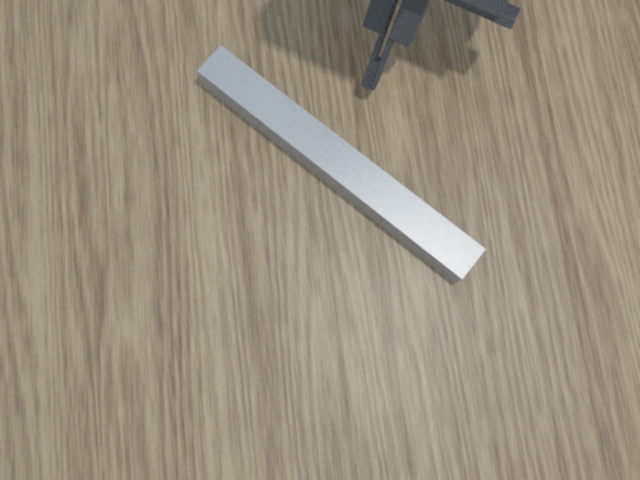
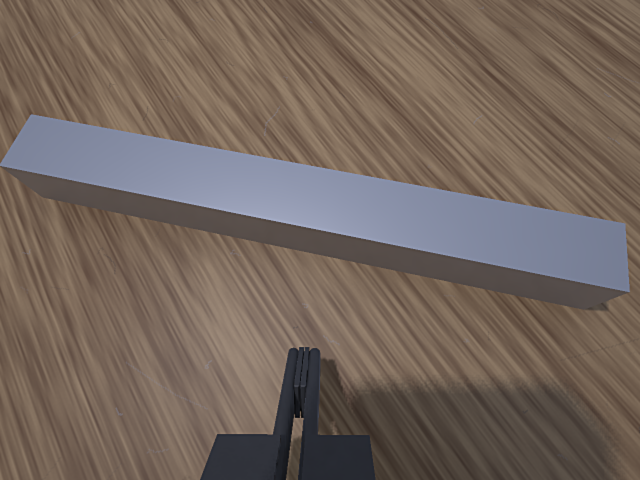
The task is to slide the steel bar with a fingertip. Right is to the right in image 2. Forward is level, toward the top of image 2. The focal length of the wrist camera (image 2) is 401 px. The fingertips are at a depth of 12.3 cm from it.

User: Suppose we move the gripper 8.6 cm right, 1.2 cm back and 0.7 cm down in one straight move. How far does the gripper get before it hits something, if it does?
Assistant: All the way

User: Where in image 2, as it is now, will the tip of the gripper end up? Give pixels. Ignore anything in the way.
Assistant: [585, 404]

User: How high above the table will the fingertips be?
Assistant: 1.2 cm
